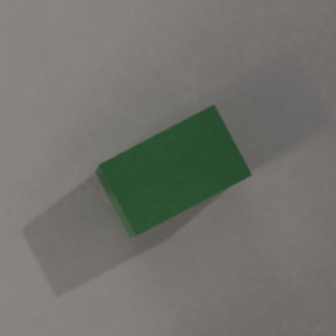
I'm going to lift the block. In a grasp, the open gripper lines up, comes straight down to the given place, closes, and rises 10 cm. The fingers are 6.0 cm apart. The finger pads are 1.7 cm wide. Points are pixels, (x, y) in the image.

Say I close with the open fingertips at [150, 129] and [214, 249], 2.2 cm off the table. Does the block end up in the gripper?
Yes.
